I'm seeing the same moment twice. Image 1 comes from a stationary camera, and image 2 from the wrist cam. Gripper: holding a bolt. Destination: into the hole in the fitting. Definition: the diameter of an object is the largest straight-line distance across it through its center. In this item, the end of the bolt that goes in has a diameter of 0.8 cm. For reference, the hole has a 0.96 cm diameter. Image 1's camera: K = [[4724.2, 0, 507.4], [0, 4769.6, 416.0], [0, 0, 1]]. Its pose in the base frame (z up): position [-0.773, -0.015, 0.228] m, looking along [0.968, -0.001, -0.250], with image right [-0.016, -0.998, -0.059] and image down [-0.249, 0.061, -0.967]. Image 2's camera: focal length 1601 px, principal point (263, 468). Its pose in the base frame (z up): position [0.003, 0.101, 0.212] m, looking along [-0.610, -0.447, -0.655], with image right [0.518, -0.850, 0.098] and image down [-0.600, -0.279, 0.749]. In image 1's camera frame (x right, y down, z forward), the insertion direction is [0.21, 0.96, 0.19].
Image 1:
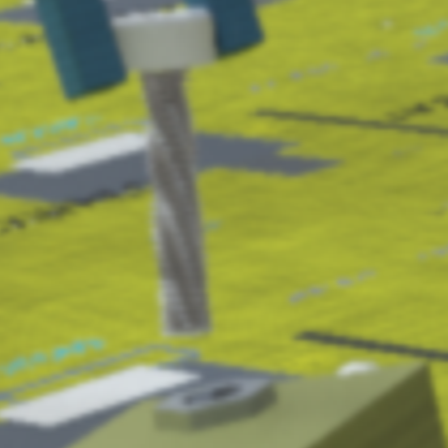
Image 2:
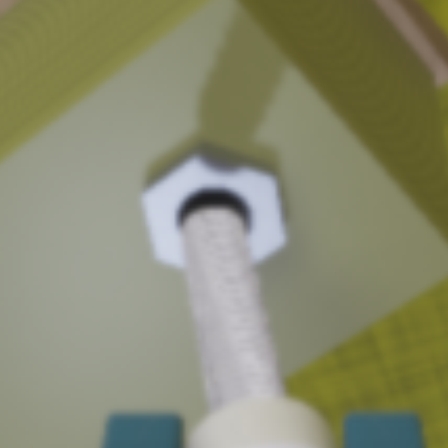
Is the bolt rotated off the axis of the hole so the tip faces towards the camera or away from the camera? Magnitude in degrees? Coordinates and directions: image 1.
towards, 3 deg
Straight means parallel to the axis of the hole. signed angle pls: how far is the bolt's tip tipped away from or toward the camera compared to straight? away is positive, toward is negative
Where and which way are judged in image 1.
-3°
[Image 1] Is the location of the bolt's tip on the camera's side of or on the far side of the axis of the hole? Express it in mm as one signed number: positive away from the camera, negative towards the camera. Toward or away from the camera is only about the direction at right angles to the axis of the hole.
3.4
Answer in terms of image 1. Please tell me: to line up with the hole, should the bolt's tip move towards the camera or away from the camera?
towards
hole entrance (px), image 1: (212, 394)
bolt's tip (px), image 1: (188, 333)
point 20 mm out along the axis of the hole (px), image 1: (182, 261)
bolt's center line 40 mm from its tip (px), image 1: (163, 59)
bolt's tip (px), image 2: (212, 235)
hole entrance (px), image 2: (214, 219)
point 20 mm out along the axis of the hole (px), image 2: (210, 317)
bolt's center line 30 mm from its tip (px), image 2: (247, 399)
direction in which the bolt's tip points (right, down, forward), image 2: [-0.14, -0.67, 0.73]
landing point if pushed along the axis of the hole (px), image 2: (214, 193)
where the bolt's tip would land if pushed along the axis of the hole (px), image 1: (201, 392)
